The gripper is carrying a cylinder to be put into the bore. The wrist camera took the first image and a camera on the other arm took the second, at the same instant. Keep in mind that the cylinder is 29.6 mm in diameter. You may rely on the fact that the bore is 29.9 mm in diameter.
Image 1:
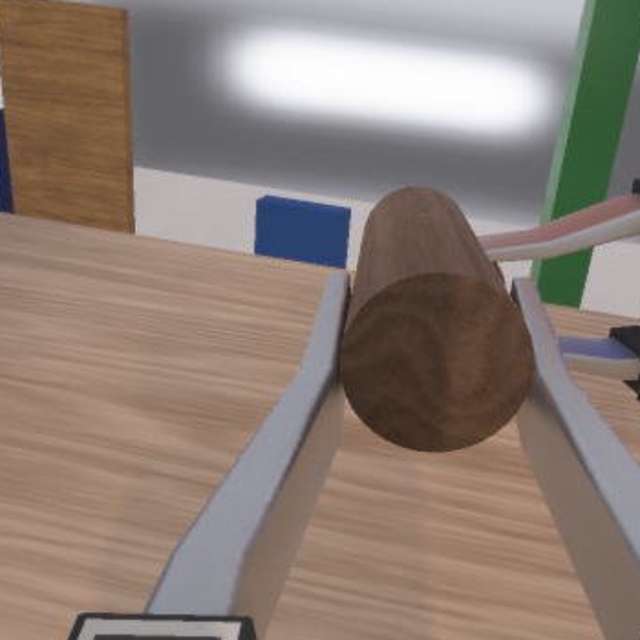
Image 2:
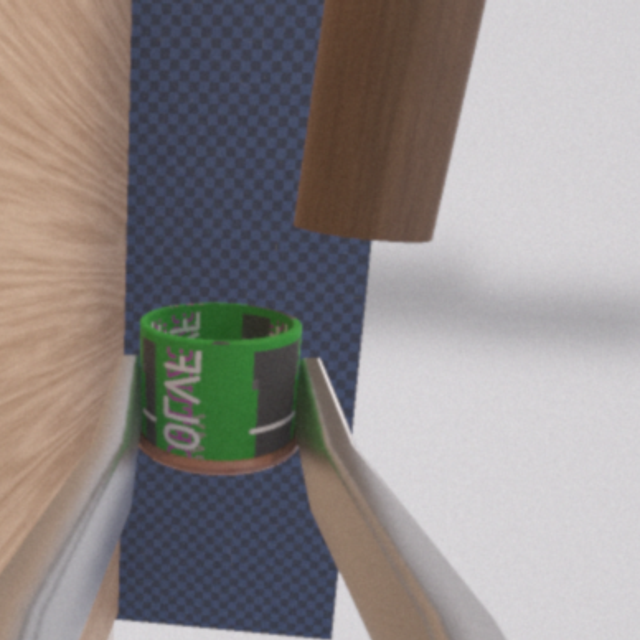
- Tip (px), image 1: (416, 239)
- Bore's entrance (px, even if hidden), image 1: (460, 319)
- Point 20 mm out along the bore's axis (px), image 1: (465, 346)
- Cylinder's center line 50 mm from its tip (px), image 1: (424, 291)
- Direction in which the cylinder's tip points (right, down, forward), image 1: [-0.01, -0.33, 0.94]
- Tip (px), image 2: (361, 231)
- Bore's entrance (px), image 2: (220, 320)
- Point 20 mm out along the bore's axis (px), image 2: (223, 218)
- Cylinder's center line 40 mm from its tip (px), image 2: (399, 21)
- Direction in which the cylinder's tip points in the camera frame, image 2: [-0.08, 0.93, 0.37]
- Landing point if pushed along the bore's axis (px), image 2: (353, 305)
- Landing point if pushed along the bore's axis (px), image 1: (415, 224)

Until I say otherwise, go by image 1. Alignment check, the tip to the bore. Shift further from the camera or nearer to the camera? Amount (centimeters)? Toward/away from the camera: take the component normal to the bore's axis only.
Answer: Further, 3.30 cm

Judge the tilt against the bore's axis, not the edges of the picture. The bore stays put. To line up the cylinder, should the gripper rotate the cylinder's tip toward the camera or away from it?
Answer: Rotate the tip 4° toward the camera.

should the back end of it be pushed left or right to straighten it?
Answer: left

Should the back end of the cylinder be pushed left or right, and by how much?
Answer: Left, 2°

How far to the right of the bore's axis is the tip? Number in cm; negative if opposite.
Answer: -0.98

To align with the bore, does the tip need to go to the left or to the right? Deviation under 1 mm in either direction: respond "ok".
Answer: Right
